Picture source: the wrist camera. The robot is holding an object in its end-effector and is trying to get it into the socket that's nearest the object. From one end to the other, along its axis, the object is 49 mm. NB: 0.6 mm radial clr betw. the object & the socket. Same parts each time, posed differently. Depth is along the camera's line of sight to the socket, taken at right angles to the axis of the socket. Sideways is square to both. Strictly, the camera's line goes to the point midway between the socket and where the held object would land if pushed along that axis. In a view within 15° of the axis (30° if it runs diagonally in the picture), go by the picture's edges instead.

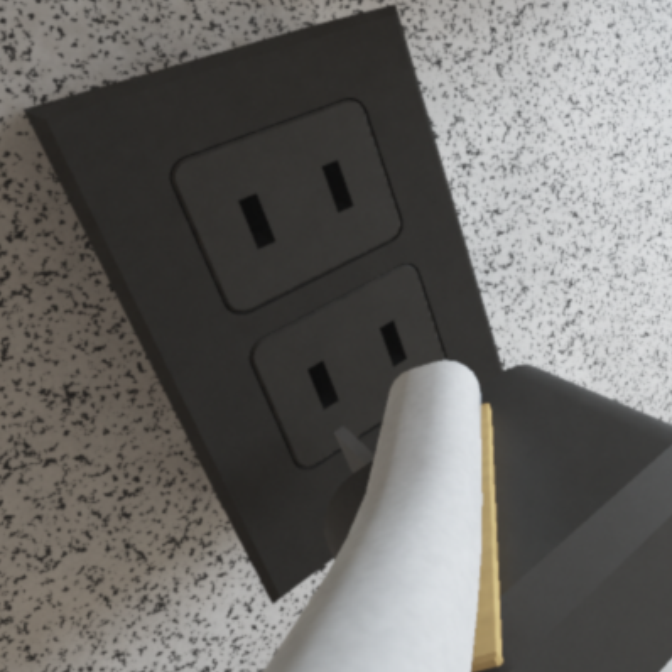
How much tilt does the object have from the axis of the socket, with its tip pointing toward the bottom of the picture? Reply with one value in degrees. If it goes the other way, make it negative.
1

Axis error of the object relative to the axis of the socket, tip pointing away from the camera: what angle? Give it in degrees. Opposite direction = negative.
6

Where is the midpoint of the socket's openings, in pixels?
(359, 363)

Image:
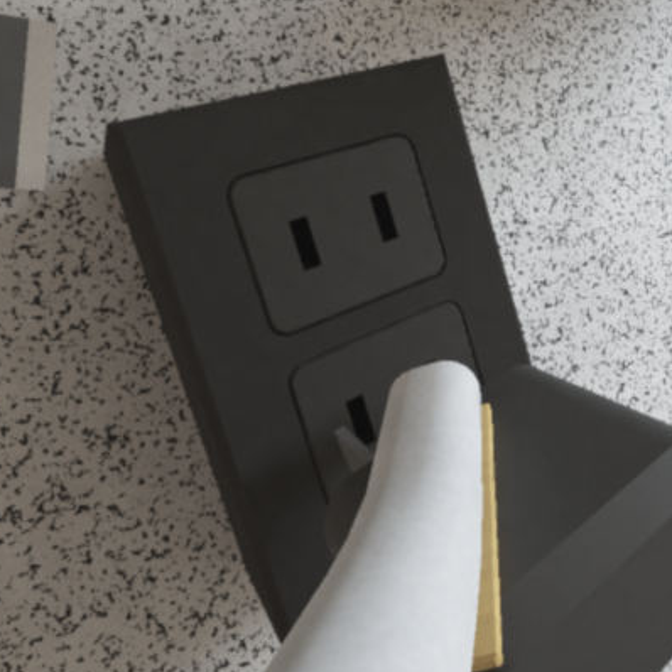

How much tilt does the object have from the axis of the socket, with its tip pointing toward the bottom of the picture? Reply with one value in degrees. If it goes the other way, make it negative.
-3

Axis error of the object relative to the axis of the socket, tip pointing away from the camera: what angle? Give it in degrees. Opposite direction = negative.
-4

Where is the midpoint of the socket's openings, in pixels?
(399, 402)

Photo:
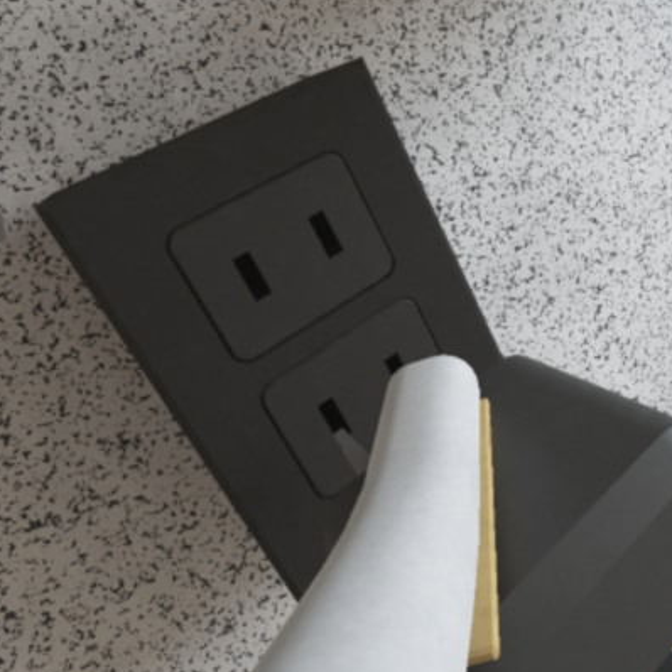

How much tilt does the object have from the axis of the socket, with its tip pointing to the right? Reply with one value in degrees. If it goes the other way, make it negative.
-3

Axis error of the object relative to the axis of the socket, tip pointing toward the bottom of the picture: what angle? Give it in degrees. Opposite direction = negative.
1

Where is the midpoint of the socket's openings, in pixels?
(368, 396)

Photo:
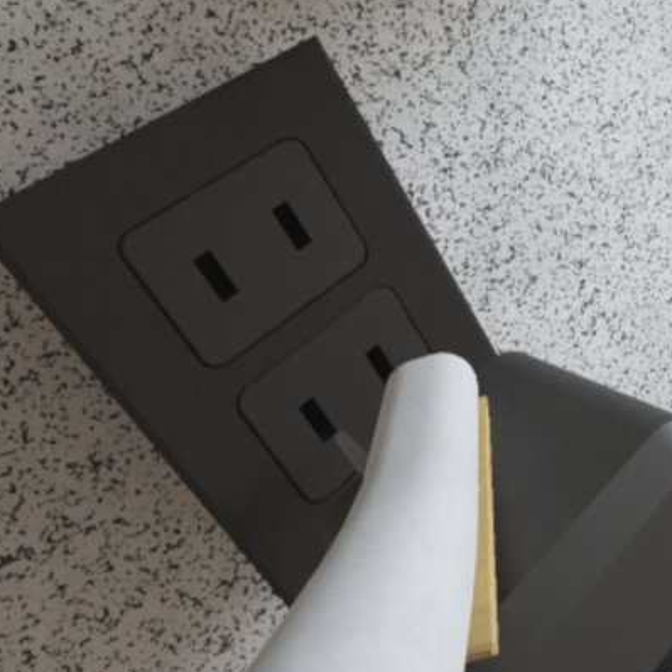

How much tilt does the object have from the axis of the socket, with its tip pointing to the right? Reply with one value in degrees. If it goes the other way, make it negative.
0

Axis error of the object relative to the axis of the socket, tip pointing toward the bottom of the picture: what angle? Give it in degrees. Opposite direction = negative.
0

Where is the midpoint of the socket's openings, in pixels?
(351, 392)

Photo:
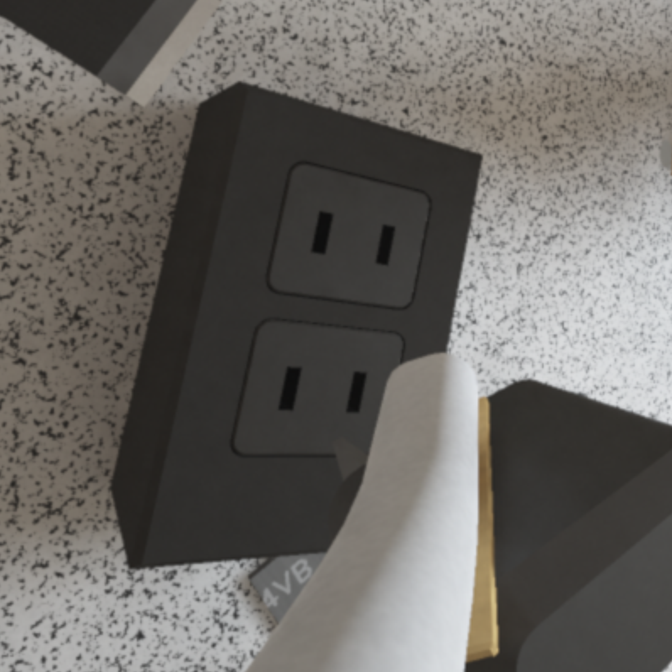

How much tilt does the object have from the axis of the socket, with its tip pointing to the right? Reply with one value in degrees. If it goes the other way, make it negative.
0

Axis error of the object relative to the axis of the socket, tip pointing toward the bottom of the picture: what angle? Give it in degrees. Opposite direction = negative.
2

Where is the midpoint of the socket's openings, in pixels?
(324, 390)

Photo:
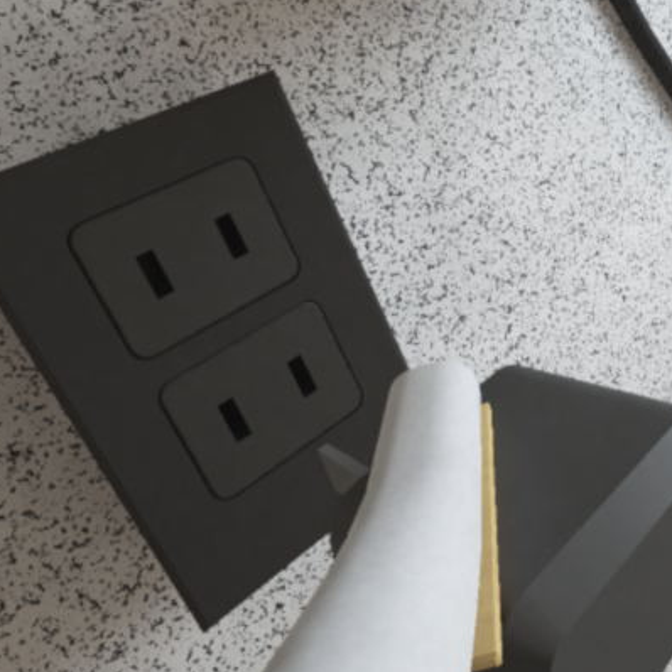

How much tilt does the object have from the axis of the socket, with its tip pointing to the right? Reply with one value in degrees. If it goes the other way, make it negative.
-4

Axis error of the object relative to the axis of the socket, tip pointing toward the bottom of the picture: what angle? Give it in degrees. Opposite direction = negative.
2

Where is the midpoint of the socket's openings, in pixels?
(269, 397)

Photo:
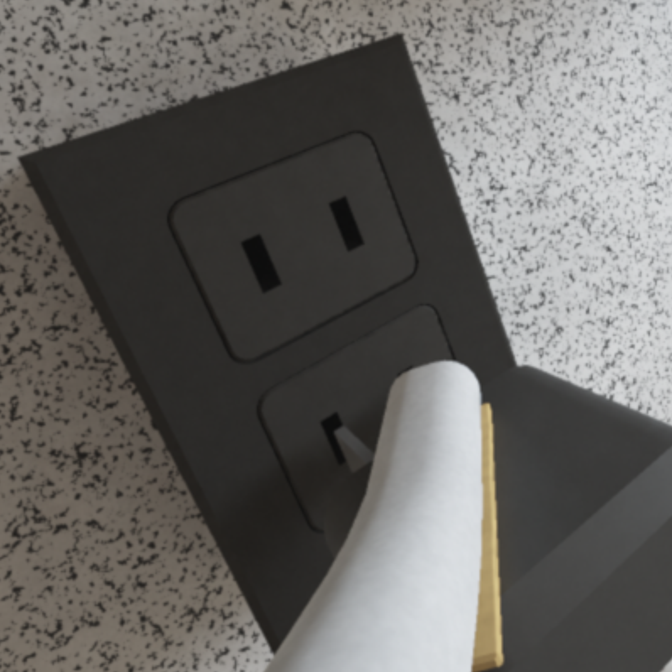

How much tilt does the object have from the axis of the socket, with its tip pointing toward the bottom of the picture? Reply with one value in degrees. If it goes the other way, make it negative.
0

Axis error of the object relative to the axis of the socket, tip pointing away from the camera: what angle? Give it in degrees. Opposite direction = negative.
0

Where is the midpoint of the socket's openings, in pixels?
(376, 414)

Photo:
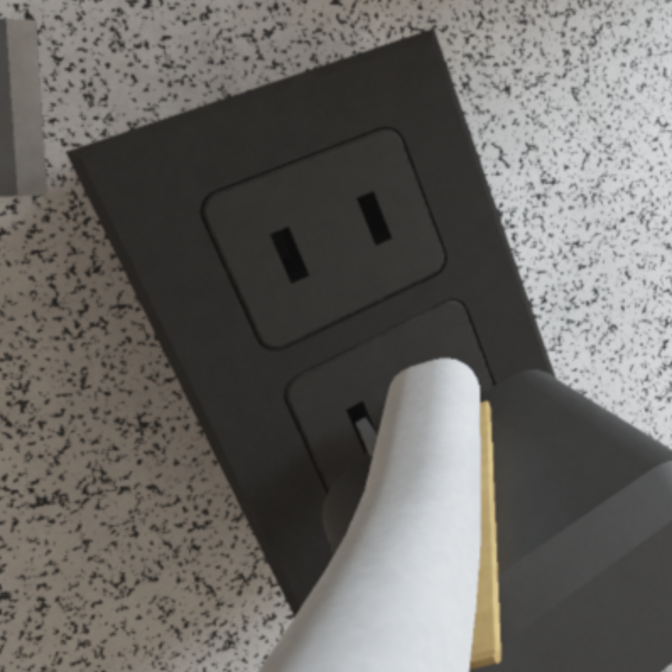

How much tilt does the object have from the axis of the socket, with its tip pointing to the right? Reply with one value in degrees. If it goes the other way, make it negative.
0

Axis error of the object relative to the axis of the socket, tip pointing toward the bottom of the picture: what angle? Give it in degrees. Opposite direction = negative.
0

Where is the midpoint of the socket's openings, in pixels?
(402, 405)
